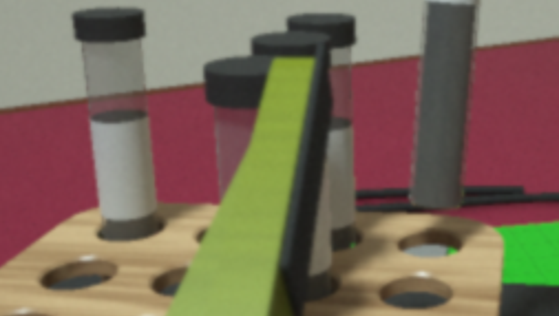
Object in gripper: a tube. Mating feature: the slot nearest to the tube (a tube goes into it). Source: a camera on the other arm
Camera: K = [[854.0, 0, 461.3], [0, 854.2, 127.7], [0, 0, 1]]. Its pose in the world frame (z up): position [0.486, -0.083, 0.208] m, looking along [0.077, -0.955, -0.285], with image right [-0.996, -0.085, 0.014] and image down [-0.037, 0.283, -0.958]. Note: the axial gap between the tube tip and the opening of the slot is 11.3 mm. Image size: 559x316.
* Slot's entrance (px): (430, 242)
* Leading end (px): (435, 203)
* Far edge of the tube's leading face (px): (435, 197)
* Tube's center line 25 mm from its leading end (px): (442, 116)
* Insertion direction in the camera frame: [-0.01, 0.96, 0.28]
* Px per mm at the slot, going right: 3.5
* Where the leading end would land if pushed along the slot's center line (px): (435, 240)
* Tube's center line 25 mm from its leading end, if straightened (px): (436, 117)

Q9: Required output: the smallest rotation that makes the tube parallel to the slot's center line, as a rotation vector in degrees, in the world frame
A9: [-6, 4, 0]

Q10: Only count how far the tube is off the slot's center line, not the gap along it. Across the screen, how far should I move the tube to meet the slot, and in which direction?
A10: 2 mm to the left

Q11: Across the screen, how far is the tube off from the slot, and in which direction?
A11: 2 mm to the right

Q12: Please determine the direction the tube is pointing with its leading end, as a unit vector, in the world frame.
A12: [0.06, 0.11, -0.99]

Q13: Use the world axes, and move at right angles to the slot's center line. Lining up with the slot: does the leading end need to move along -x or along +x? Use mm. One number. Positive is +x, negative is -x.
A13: 1

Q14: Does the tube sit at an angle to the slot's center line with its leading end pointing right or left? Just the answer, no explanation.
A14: Left

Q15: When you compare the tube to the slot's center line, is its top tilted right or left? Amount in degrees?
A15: Right, 4 deg

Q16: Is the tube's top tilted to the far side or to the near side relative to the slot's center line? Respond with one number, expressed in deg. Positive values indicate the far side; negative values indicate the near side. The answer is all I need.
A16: 6

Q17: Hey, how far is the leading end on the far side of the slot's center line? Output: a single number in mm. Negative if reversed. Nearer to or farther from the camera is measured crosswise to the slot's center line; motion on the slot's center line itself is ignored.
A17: 1
